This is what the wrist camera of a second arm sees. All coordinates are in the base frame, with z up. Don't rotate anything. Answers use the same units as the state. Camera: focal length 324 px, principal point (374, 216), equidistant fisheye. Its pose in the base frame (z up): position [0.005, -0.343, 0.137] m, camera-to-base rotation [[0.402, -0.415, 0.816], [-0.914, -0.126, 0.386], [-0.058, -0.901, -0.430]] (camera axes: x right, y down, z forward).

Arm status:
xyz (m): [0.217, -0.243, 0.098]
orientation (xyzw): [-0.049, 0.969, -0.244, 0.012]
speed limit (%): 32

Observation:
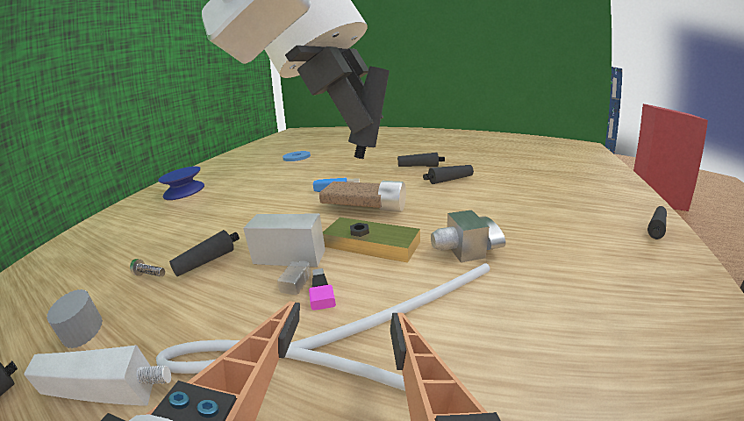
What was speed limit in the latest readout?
32%

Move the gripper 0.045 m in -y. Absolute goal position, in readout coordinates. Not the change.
[0.217, -0.288, 0.098]
